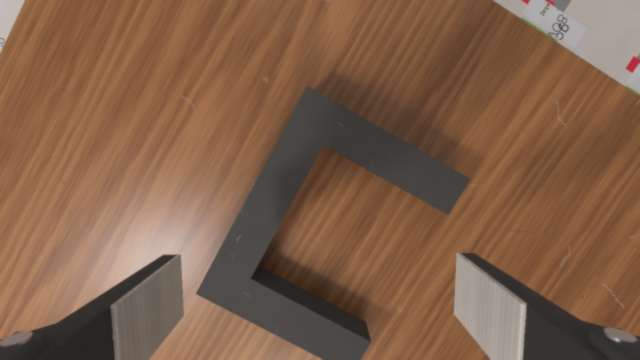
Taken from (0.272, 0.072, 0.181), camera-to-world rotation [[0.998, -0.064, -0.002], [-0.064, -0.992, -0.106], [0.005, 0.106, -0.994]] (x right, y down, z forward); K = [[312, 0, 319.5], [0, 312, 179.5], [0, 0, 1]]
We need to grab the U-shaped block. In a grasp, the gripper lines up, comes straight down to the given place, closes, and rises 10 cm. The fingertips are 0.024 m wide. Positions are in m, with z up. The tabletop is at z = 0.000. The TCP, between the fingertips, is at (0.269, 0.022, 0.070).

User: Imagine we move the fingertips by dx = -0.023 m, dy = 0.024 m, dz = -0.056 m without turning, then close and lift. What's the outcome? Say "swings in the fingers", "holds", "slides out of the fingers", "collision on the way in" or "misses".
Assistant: holds
